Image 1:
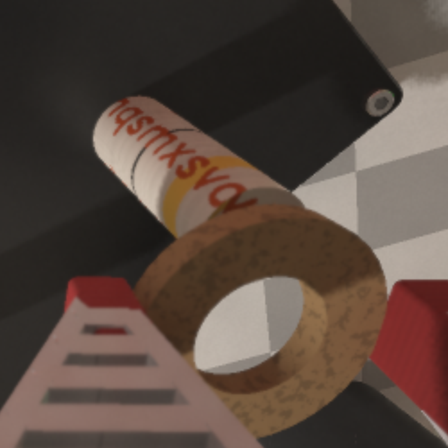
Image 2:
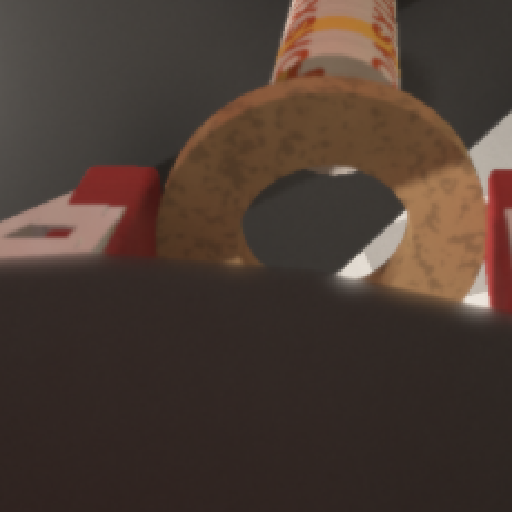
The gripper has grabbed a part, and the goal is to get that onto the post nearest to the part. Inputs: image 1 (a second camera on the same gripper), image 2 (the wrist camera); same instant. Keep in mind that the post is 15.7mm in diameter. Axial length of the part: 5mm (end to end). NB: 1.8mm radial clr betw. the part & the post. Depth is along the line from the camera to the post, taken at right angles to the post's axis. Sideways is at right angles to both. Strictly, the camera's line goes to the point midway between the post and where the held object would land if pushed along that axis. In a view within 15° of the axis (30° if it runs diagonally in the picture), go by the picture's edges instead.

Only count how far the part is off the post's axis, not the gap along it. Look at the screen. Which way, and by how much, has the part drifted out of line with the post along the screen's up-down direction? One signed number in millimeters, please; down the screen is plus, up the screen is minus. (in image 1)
+9.5 mm
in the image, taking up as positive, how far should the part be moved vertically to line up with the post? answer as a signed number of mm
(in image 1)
+9.5 mm
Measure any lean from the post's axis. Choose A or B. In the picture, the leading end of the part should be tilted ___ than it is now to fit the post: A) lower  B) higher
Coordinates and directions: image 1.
B
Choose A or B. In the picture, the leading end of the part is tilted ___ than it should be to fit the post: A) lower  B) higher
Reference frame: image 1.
A
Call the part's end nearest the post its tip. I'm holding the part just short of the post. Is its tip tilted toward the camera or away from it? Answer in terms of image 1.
Toward the camera.
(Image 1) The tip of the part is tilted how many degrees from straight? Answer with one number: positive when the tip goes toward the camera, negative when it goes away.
+2°
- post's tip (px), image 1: [253, 236]
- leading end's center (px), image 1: [239, 318]
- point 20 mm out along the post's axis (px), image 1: [355, 323]
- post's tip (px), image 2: [332, 116]
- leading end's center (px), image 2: [325, 218]
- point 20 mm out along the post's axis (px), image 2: [321, 223]
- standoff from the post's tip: 3.1 mm
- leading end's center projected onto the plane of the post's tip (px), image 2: [326, 202]
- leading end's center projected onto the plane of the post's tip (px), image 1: [228, 306]
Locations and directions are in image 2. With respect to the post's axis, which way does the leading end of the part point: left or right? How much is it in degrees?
4° left
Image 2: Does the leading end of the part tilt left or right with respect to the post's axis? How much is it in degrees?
4° left
